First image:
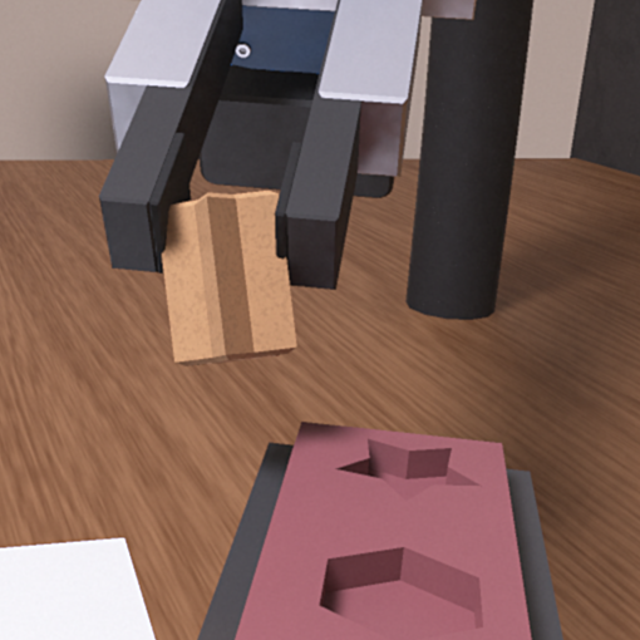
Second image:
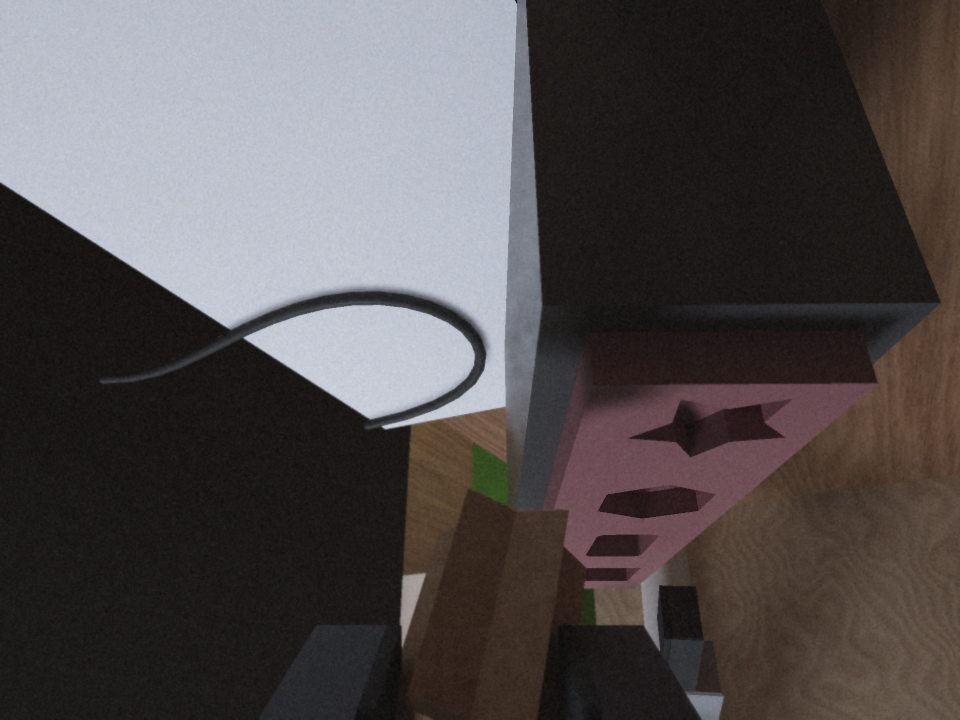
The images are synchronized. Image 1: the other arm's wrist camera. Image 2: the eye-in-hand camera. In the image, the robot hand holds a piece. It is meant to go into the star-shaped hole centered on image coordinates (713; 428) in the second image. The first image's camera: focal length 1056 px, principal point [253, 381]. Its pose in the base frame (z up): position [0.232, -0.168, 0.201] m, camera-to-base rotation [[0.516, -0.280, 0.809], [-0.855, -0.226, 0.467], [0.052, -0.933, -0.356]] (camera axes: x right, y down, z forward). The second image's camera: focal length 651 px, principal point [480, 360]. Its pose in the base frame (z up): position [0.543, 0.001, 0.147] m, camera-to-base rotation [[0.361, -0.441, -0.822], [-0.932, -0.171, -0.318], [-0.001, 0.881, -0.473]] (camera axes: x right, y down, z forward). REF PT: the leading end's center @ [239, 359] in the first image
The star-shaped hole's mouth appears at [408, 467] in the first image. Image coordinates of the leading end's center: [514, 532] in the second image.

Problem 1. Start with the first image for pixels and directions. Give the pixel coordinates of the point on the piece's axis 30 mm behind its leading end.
[224, 232]

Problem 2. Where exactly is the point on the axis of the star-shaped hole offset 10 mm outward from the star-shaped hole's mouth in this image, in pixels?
[412, 428]

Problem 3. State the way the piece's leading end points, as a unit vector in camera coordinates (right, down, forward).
[0.12, 0.99, 0.00]

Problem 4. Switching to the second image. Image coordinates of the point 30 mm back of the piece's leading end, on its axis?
[477, 698]

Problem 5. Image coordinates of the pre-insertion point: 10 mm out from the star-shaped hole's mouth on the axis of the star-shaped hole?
[722, 475]

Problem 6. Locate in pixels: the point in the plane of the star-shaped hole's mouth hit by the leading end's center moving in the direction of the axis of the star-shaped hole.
[511, 425]

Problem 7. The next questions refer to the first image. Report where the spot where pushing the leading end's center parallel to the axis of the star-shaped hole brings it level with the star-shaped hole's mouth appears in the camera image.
[235, 443]

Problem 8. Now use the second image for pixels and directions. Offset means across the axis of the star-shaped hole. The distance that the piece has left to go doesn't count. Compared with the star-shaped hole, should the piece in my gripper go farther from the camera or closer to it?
It should go farther from the camera.

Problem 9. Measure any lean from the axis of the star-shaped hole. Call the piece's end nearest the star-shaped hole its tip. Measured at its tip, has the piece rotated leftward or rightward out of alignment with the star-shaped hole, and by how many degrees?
Rightward, 9°

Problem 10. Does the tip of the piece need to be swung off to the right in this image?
No.

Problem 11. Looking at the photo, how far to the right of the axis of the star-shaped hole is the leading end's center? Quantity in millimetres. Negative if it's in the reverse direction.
-40.0

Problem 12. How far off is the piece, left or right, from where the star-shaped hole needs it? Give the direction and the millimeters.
40.0 mm left

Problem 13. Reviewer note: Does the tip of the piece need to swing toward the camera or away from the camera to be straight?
The tip needs to swing 21° toward the camera.
